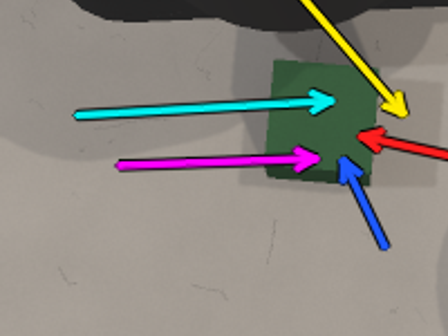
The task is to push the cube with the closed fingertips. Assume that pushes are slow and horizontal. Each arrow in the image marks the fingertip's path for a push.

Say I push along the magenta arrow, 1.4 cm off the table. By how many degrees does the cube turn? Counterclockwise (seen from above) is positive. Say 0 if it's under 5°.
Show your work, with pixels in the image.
The push goes from (119, 165) to (315, 158).
In the image, it goes mostly right.
The center of mass is at (322, 124).
The push's line passes below the center of mass.
Pushing right, below the center of mass, turns it counterclockwise.
Answer: 34
